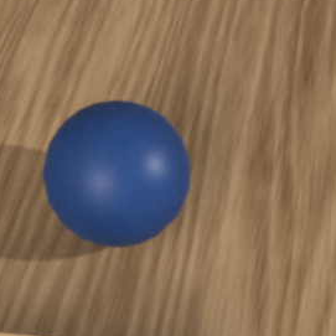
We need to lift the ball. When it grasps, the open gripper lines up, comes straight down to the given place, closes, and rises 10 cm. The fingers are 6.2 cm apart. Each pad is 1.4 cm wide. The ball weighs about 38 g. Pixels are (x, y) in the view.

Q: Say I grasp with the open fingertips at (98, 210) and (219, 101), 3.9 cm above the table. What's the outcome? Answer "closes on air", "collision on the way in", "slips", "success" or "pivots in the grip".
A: slips
